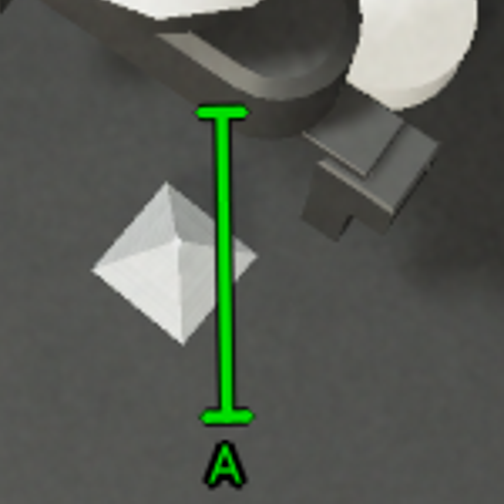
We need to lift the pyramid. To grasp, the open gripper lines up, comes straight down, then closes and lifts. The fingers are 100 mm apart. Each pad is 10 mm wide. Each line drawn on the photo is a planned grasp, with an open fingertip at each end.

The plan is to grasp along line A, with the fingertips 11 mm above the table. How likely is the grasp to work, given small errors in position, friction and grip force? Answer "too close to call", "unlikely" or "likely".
unlikely
